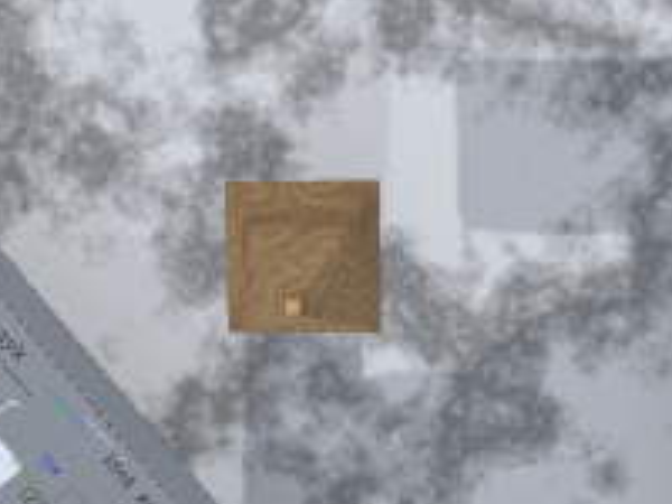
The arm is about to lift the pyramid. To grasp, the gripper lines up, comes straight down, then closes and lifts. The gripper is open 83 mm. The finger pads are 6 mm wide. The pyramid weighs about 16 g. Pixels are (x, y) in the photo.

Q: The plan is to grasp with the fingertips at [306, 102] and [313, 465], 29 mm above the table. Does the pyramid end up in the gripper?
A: Yes.
